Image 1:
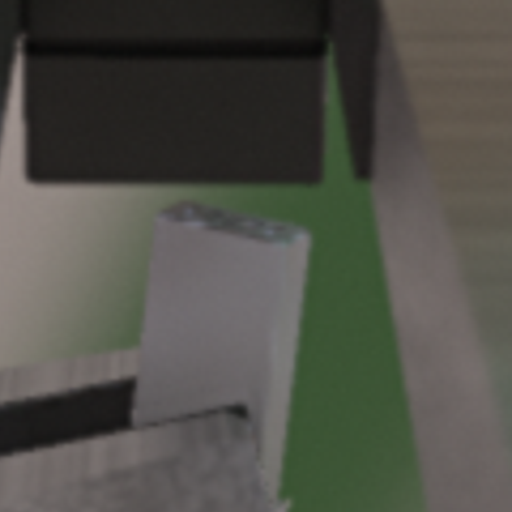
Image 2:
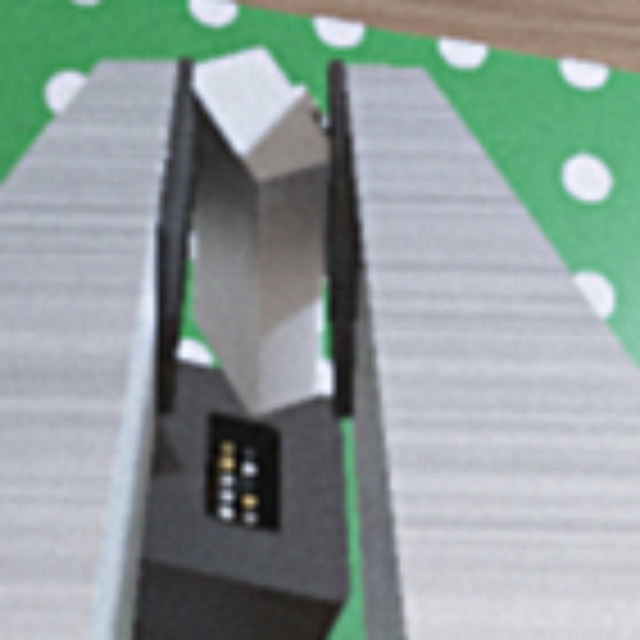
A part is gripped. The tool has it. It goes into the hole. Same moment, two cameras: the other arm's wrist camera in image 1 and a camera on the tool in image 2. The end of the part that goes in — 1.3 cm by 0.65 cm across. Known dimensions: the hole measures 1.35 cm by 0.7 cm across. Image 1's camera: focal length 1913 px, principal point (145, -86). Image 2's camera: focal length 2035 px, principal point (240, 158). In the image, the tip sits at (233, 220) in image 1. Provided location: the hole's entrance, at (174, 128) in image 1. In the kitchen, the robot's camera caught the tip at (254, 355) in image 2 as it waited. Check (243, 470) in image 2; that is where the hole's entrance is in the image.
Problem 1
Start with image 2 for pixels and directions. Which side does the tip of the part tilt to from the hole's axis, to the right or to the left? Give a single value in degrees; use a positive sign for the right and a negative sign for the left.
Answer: 14
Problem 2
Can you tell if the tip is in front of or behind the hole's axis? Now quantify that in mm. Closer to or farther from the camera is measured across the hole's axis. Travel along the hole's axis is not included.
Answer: 4.7 mm behind
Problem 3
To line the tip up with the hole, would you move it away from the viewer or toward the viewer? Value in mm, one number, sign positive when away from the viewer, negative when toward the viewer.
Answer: -4.7
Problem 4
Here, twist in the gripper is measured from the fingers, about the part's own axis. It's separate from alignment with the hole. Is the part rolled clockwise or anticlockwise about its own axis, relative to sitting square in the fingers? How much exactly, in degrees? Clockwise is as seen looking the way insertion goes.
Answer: 25° anticlockwise
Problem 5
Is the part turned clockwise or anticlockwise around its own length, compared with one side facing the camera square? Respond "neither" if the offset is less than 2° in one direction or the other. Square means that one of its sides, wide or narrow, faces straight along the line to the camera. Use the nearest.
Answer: anticlockwise
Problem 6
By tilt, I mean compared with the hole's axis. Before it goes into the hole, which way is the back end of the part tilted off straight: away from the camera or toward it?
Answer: The back end is tilted 11° toward the camera.
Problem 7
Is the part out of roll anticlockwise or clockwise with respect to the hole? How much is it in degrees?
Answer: 25° anticlockwise
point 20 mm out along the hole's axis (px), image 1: (173, 313)
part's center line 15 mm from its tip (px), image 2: (257, 232)
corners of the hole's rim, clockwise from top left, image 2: (206, 409), (280, 426), (282, 535), (203, 517)
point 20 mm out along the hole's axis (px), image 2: (317, 303)
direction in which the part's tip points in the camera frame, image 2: [-0.01, 0.75, 0.67]
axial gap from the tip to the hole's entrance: 8.5 mm
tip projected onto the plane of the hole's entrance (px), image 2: (225, 424)
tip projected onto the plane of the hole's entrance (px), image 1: (234, 138)
